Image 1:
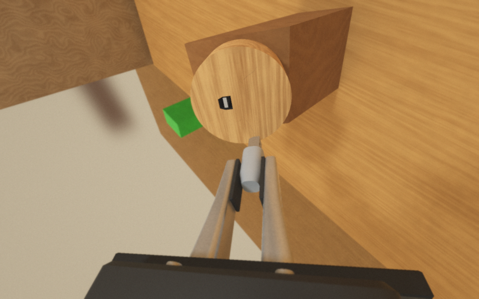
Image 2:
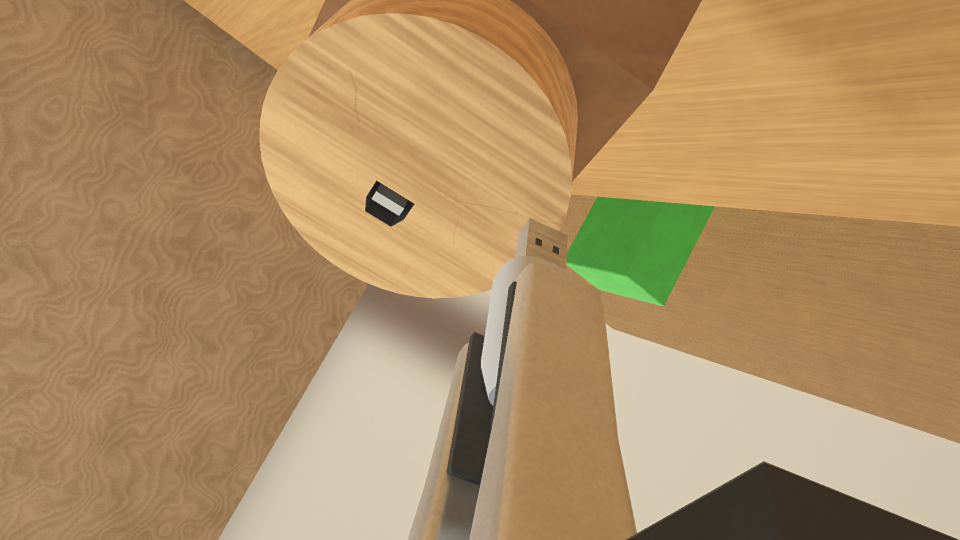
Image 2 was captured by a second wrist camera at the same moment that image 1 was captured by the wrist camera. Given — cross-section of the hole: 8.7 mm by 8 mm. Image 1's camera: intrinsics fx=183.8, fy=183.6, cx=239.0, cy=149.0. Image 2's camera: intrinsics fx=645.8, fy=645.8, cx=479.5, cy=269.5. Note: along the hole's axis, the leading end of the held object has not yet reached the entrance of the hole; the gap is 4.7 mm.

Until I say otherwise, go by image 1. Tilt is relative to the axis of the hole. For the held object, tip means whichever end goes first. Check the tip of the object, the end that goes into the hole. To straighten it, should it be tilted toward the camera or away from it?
Away from it
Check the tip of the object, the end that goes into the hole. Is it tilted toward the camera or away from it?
Toward the camera
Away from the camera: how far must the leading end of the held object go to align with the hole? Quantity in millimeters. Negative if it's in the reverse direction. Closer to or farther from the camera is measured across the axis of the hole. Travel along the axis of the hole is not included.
-22
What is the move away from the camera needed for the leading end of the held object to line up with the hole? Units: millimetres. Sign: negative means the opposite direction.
-22
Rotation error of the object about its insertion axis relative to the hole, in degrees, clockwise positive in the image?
-5.9
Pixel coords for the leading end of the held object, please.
(255, 140)
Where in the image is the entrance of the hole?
(225, 103)
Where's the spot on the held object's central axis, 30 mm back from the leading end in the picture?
(251, 177)
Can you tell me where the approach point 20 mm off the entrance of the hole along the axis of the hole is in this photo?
(220, 119)
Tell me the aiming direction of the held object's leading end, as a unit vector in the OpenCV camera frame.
[0.12, -0.69, 0.71]
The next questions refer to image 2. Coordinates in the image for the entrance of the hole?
(386, 205)
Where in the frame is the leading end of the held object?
(539, 238)
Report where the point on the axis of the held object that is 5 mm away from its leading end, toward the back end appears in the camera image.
(537, 256)
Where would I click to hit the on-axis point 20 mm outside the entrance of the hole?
(355, 266)
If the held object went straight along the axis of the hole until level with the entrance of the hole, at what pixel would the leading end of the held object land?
(541, 224)
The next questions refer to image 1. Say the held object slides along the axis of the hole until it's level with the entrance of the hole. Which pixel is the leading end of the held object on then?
(255, 136)
